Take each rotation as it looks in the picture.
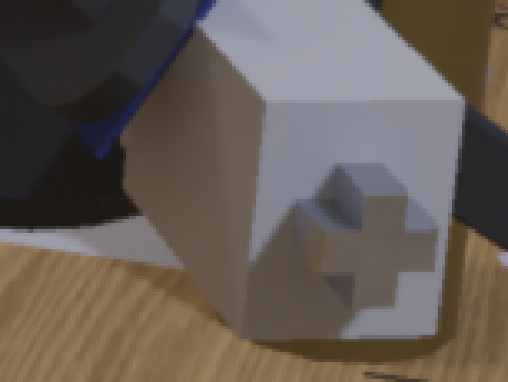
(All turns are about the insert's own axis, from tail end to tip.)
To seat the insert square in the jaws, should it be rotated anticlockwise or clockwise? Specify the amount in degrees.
clockwise, 32°
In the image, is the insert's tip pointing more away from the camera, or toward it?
toward
